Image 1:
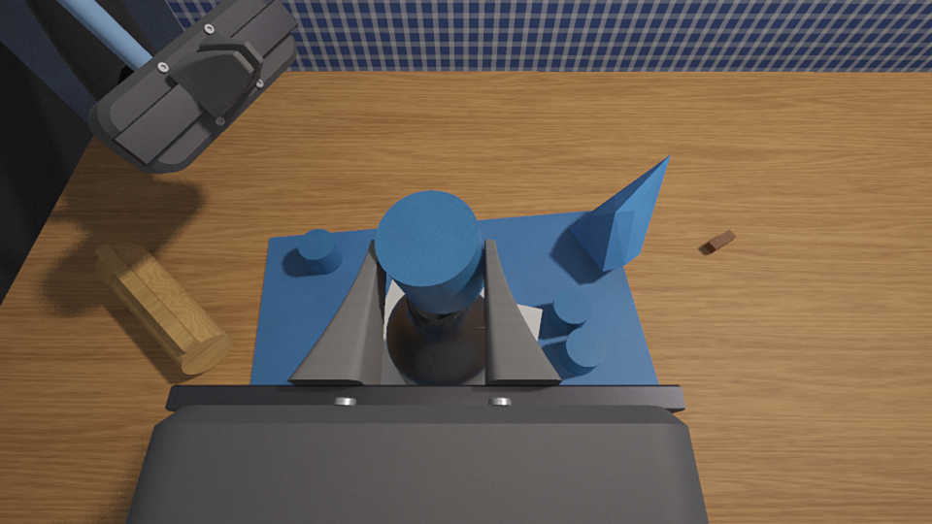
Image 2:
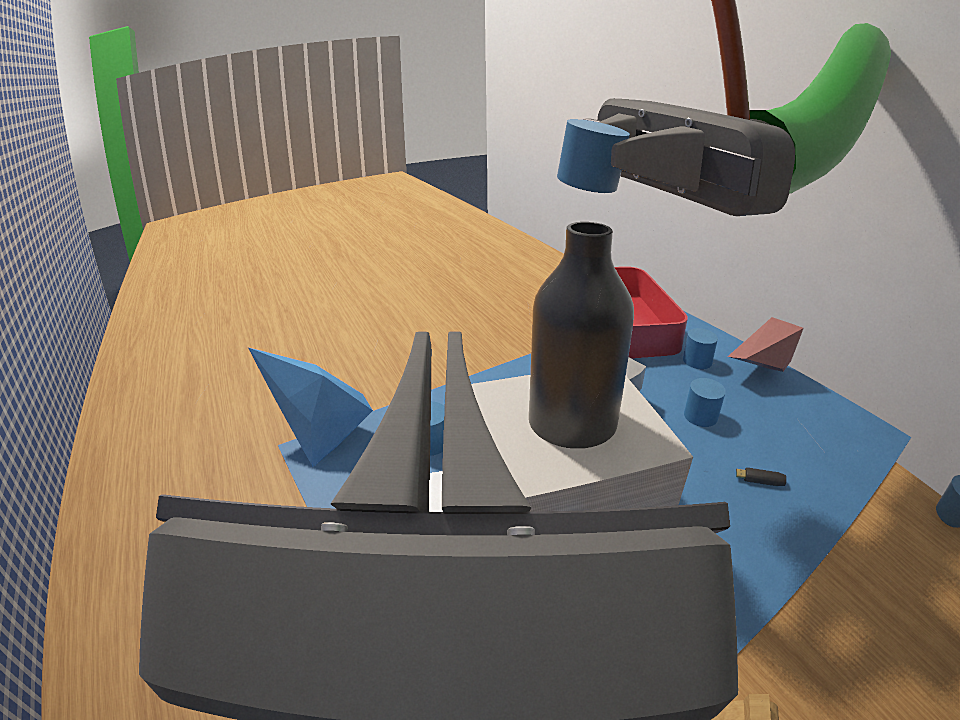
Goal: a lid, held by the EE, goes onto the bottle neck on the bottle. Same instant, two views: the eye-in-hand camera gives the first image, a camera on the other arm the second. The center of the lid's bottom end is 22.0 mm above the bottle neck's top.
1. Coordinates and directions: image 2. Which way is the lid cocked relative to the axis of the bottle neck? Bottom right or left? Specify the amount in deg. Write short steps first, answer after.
Bottom at [587, 182]
20 mm back along its center line: [595, 143]
If it were straight, that would be at [588, 142]
The difference has a component of 6.4 px right
At about 2.13 px/mm, that's 6.4 / 2.13 = 3.0 mm
Its back end leans asin(3.0 / 20) = 9° that way, so its bottom points left
Answer: Left, 9 degrees

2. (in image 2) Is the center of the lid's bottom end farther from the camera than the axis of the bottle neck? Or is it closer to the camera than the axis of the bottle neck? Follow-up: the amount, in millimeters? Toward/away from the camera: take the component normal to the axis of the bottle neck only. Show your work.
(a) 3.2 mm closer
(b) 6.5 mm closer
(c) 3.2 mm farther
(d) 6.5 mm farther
Image 2: bottom at [587, 182], bottle neck at [589, 228]
Image 1: bottom at [444, 271], bottle neck at [436, 296]
Let g be the gap along the axis, d the offset away from image 2's camera, and s the offset to the right in image 2
s ≈ -2.5 mm
In image 2 it looks 22.0 mm out along the axis: 0.95 g + 0.3 d = 22.0
In image 1 it looks 7.9 mm out along the axis: 0.39 g - 0.7 d - 0.6 s = 7.9
Solving: g = 22.1 mm, d = 3.2 mm
Answer: c

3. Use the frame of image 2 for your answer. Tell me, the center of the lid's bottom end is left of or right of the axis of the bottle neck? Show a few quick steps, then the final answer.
Bottom at [587, 182], bottle neck at [589, 228]
Gap along the axis ≈ 22.0 mm
Pushed straight on, it lands at [584, 225]
Its miss has a component of 5.1 px left
Scale that way ≈ 2.03 px/mm
Offset = 5.1 / 2.03 = 2.5 mm
Answer: Left

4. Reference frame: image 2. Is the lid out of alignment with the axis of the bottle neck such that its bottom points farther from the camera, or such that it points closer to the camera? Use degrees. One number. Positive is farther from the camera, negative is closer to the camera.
3

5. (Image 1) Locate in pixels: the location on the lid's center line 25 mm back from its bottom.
[428, 240]

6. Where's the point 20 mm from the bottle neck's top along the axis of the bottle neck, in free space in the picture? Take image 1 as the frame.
[432, 274]

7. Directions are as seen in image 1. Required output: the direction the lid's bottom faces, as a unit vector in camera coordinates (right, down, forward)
[0.13, 0.38, 0.92]

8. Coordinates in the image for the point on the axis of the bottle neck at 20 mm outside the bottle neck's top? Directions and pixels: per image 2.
[592, 188]

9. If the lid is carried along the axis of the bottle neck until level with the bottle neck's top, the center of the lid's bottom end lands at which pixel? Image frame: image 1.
[446, 296]
